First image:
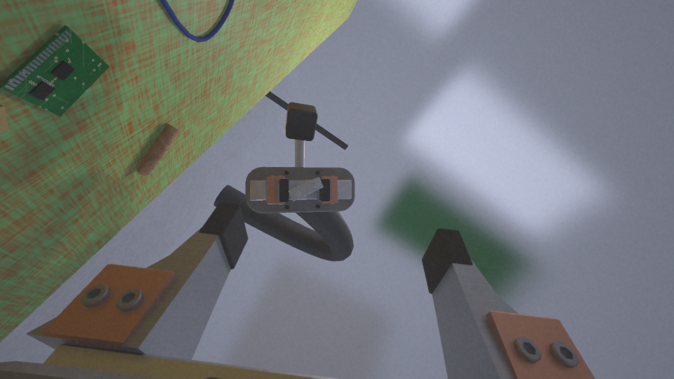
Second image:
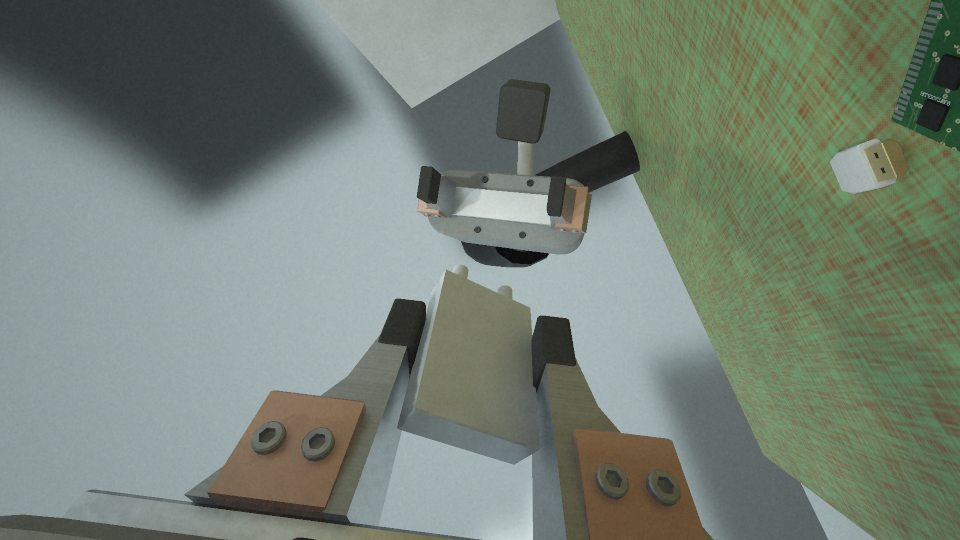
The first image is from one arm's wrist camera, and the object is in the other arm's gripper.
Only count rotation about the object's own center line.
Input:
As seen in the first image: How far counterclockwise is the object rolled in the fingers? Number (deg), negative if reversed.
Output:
24
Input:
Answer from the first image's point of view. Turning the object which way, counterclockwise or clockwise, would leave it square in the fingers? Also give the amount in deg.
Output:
clockwise, 24°
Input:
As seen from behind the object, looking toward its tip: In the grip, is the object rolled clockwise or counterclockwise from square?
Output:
clockwise
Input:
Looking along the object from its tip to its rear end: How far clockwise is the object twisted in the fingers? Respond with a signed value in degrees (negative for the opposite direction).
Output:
-24
